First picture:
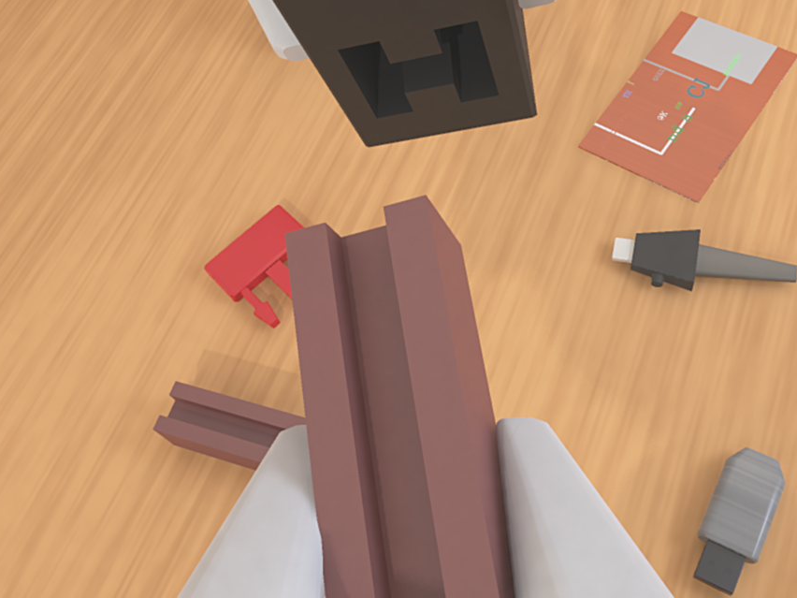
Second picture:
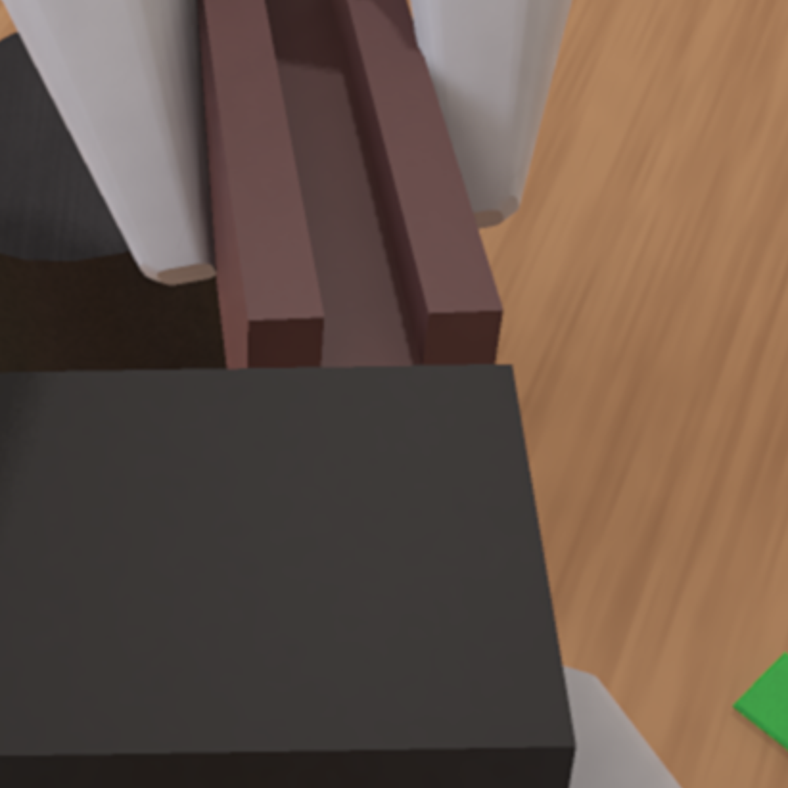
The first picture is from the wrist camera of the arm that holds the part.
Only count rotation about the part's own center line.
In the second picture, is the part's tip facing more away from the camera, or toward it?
toward
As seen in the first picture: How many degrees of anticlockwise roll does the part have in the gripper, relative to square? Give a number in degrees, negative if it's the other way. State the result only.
16
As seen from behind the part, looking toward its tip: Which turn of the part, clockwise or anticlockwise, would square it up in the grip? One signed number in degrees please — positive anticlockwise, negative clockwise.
-16
